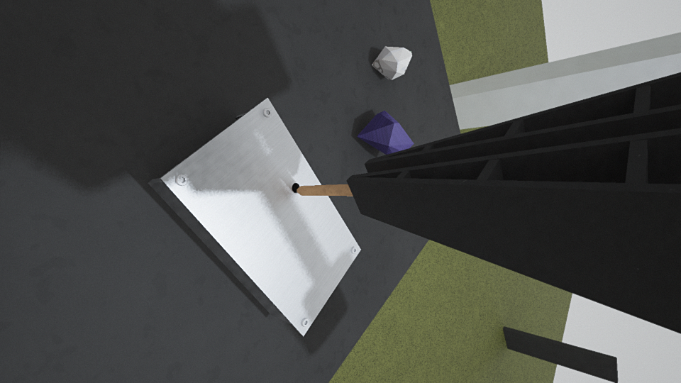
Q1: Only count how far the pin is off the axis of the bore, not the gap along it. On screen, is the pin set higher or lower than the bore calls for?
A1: lower

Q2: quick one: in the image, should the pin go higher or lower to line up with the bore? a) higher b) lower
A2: a

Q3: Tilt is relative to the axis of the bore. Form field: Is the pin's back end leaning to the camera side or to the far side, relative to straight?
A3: The back end leans 3° to the camera side.
